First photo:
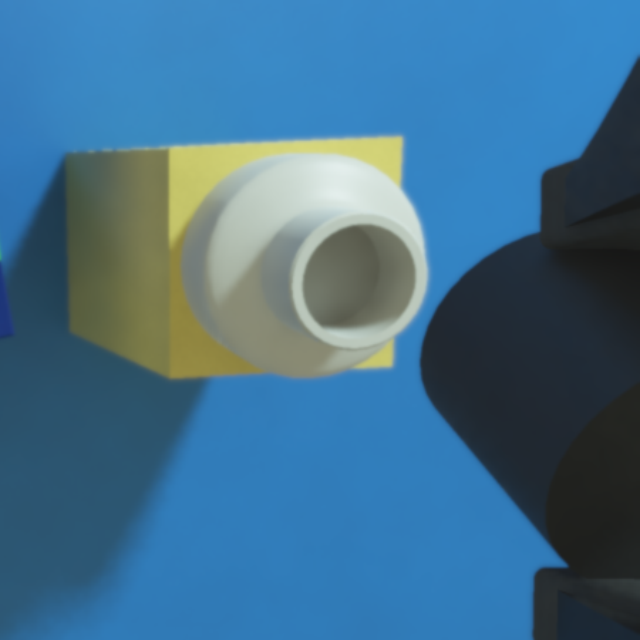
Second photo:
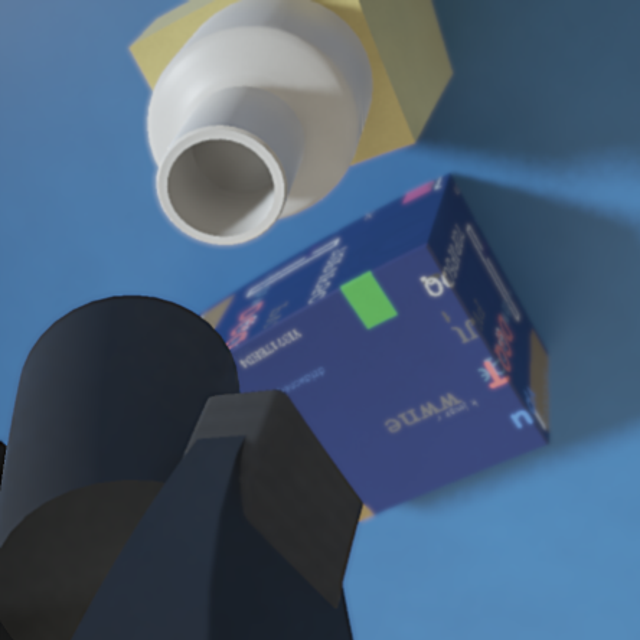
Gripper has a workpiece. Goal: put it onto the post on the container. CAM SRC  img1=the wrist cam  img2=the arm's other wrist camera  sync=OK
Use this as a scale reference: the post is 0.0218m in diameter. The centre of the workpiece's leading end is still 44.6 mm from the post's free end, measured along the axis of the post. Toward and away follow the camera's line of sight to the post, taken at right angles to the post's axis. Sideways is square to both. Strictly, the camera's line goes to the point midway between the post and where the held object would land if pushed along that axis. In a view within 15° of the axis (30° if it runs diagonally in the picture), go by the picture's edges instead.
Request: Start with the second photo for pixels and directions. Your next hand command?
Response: Swing the workpiece's back end 11 degrees left and 14 degrees farther from the camera, pivoting on its leading end. Move the workpiece 0.9 mm right and 1.9 mm farther from the camera. Then slide it straight on.
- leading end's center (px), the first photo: [538, 336]
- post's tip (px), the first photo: [359, 281]
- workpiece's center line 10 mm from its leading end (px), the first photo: [588, 381]
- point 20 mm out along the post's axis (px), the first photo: [420, 299]
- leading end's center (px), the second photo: [128, 399]
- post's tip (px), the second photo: [219, 189]
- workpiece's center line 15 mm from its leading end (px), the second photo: [126, 494]
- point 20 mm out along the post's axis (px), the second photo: [182, 272]
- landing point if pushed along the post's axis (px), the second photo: [219, 177]
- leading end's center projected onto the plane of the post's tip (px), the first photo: [371, 287]
